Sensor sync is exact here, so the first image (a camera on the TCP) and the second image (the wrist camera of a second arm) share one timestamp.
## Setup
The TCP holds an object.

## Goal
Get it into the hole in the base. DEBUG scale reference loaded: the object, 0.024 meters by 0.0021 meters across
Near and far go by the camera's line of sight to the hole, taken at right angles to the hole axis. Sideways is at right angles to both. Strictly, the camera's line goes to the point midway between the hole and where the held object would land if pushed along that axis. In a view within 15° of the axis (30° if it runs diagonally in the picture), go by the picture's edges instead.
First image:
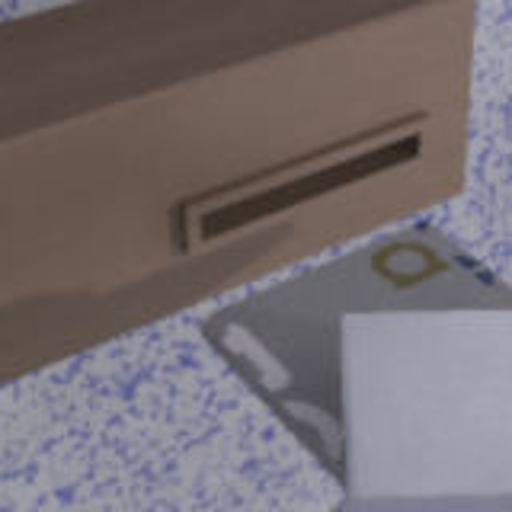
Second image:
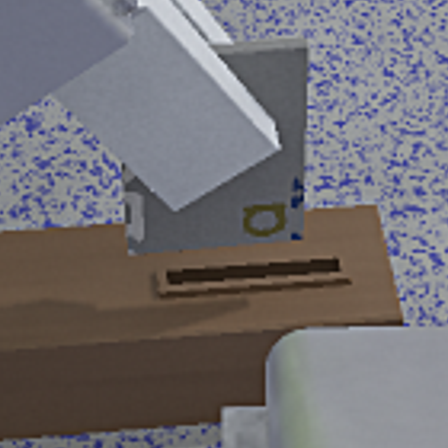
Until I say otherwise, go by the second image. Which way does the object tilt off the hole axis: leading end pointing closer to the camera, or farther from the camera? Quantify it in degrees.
0 degrees

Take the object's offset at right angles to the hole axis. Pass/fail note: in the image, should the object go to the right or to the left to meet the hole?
To the right

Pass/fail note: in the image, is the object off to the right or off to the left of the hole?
Off to the left

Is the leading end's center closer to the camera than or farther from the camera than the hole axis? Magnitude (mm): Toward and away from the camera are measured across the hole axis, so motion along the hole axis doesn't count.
Closer, 3.2 mm

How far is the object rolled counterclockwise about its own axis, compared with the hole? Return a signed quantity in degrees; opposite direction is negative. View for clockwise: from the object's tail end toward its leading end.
1

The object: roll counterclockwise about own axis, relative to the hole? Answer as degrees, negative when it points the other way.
1
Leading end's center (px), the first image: [316, 274]
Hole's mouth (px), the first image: [315, 184]
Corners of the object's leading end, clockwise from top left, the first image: [198, 315], [424, 218], [423, 236], [199, 335]
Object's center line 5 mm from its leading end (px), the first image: [349, 304]
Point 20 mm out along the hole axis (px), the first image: [450, 296]
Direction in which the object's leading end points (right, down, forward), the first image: [-0.57, -0.41, 0.72]
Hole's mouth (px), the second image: [253, 271]
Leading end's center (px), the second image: [215, 243]
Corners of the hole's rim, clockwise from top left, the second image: [166, 270], [338, 257], [341, 271], [167, 285]
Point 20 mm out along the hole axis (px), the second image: [254, 161]
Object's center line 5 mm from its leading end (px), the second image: [214, 215]
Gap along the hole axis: 8.4 mm
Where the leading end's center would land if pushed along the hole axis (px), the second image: [216, 287]
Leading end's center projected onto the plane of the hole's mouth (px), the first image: [265, 227]
